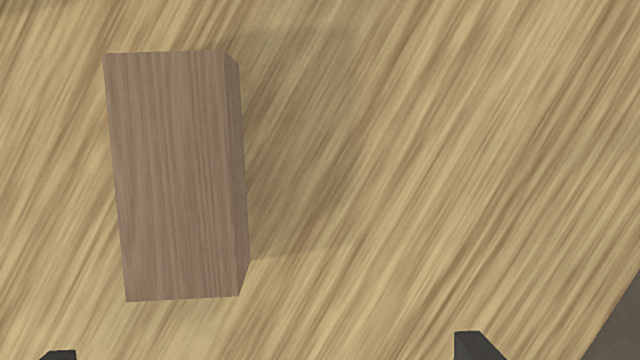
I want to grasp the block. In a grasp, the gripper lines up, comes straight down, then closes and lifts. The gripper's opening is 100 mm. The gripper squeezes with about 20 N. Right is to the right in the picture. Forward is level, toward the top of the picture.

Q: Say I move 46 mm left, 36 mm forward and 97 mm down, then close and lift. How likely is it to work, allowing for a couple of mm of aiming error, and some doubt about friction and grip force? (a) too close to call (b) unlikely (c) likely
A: c

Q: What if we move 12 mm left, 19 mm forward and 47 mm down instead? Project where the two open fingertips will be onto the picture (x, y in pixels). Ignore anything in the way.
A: (102, 246) and (381, 235)

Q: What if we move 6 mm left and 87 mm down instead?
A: (155, 264) and (377, 255)

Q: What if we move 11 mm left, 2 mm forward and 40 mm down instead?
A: (99, 299) and (385, 287)
